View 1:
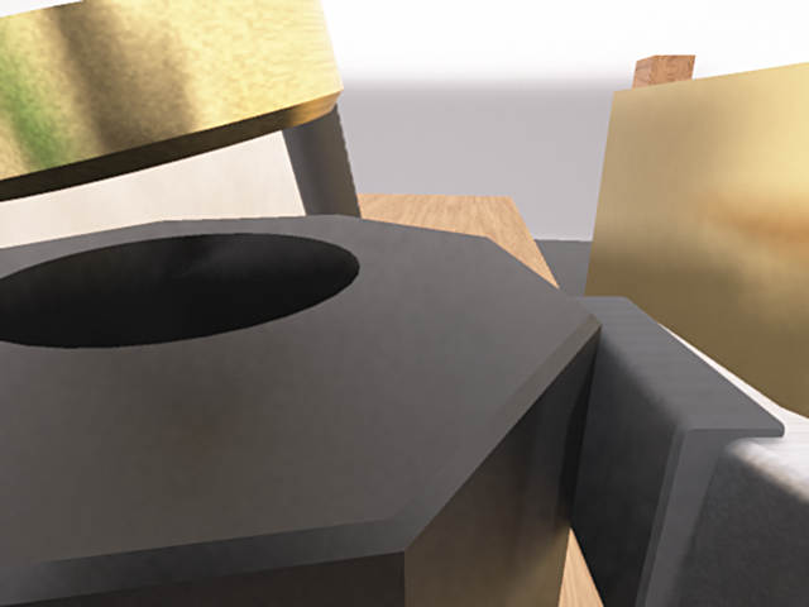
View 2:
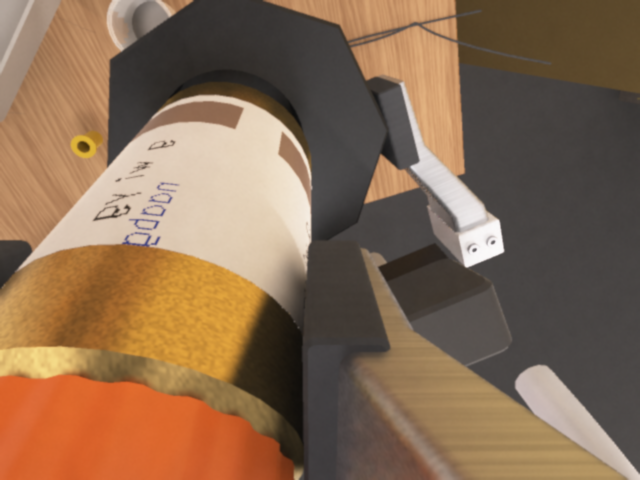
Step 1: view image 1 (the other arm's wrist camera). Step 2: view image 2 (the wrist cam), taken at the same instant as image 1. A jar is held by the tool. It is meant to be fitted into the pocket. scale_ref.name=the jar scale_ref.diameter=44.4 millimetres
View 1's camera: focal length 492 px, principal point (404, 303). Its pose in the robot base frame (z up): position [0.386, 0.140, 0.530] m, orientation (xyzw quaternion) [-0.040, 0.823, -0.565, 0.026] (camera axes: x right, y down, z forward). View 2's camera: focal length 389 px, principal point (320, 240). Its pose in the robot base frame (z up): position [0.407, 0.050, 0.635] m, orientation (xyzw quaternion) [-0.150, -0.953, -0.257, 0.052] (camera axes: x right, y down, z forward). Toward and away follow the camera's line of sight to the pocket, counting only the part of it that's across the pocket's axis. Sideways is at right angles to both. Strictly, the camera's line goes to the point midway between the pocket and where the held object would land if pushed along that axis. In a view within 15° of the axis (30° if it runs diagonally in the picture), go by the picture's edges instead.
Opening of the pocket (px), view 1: (186, 271)
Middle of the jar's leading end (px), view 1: (170, 148)
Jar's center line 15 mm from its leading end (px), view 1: (111, 7)
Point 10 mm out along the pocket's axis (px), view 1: (173, 195)
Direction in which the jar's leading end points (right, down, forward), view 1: [0.21, 0.87, 0.44]
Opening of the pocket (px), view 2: (233, 147)
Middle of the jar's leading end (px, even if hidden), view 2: (232, 161)
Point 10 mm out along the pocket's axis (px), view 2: (232, 157)
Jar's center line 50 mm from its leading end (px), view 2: (186, 288)
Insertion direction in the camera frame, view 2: [-0.17, -0.48, 0.86]
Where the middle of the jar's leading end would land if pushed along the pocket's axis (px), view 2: (233, 146)
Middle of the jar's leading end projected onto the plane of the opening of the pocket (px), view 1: (190, 271)
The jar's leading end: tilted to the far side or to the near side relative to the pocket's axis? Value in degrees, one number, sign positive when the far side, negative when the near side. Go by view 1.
0
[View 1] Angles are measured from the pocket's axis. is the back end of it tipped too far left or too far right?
left
